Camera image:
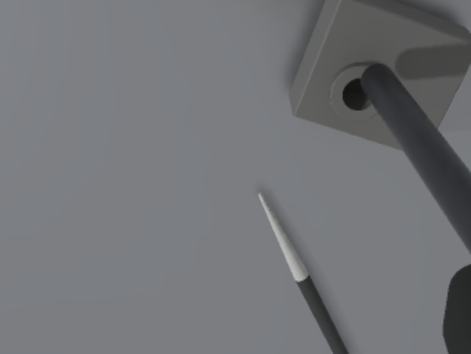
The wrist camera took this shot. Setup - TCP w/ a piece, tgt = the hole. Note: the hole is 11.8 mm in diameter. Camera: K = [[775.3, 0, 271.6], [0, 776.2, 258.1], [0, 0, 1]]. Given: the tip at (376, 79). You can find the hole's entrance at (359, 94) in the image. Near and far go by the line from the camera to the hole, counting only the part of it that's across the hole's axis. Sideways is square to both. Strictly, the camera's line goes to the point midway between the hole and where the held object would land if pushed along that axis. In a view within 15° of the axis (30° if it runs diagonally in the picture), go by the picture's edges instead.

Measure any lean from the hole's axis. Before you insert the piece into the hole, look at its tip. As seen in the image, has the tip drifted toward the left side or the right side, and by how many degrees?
The left side, 4 degrees

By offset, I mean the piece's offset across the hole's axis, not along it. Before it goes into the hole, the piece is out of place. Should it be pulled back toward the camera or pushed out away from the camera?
Pushed out

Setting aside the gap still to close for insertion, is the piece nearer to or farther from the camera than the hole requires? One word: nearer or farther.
nearer
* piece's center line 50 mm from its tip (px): (423, 144)
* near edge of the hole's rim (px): (352, 79)
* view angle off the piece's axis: 26°
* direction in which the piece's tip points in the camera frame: [-0.14, -0.55, 0.83]
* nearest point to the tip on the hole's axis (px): (362, 102)
